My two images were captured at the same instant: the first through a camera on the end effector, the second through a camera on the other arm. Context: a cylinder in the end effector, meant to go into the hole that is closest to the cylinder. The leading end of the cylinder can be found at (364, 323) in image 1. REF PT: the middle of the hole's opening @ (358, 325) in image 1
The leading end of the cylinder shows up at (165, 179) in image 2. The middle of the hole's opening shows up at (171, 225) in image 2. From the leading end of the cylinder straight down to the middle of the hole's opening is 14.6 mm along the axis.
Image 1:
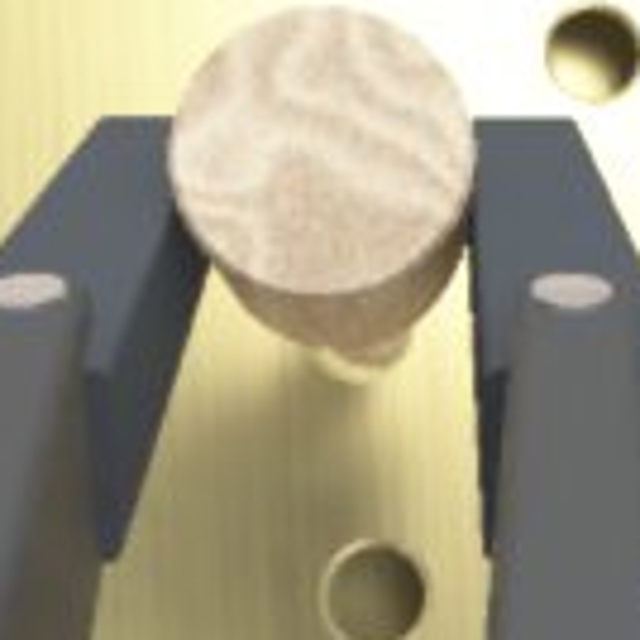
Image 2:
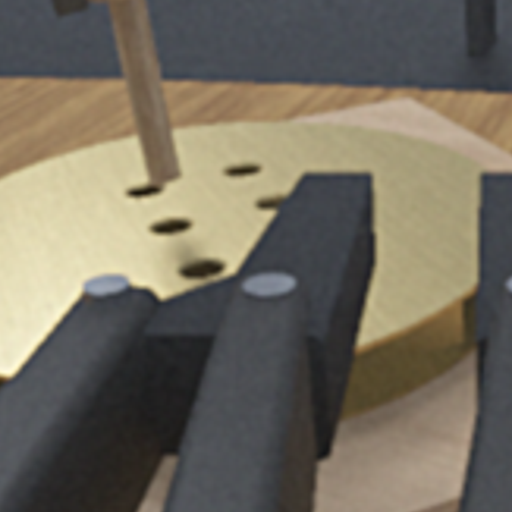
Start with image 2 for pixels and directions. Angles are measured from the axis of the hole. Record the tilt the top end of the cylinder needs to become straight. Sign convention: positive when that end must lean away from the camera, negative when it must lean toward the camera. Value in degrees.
-4°

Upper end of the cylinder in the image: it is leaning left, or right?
left

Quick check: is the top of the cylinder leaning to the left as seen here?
Yes.

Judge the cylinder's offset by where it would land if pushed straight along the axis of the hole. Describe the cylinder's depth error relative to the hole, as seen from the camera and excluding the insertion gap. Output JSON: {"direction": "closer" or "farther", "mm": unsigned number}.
{"direction": "closer", "mm": 1.0}

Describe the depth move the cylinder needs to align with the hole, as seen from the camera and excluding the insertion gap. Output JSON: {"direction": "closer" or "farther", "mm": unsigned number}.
{"direction": "farther", "mm": 1.0}
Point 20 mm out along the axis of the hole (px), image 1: (366, 310)
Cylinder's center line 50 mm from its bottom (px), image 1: (342, 232)
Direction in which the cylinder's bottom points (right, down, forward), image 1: [0.00, 0.22, 0.98]
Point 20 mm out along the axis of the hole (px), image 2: (162, 160)
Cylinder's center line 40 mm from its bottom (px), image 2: (134, 41)
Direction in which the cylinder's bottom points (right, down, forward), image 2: [0.13, 0.92, 0.38]
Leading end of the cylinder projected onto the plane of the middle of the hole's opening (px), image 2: (171, 226)
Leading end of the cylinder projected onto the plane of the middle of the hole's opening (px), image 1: (359, 333)

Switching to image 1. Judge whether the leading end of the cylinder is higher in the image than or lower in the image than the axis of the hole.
Lower

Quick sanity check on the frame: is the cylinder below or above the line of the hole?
Below
